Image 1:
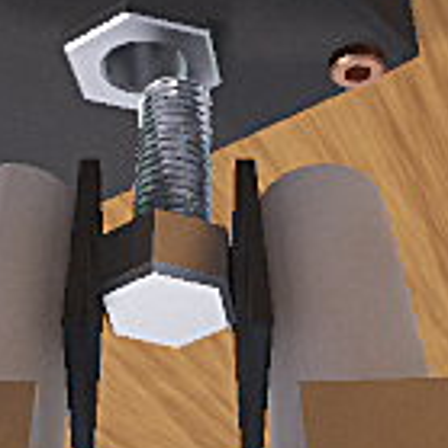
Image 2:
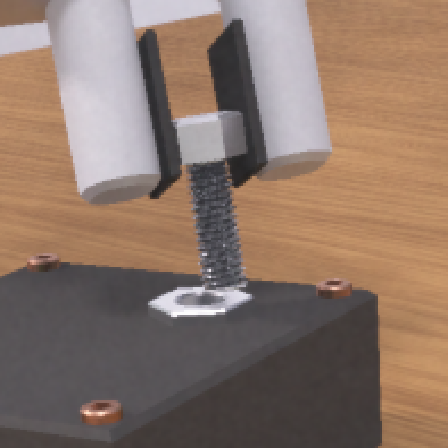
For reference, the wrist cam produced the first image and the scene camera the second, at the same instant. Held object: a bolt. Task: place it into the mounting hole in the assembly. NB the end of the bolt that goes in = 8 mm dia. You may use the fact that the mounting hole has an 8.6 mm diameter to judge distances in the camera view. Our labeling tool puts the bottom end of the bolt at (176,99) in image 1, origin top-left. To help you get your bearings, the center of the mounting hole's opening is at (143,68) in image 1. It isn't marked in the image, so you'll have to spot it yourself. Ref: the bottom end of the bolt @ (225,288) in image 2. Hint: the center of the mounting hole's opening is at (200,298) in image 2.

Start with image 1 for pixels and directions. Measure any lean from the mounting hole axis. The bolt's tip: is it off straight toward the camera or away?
Away, by 8.7°.

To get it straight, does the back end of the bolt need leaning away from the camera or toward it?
Away from the camera

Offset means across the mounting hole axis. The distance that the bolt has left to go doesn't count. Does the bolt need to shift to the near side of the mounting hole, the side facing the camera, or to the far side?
near

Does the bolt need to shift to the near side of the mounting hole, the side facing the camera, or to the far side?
near
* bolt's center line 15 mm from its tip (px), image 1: (171,202)
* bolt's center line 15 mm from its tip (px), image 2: (212,199)
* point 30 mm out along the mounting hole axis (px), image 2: (187,120)
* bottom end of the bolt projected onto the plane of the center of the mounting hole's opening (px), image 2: (226,300)
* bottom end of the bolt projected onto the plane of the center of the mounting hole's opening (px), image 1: (176,86)
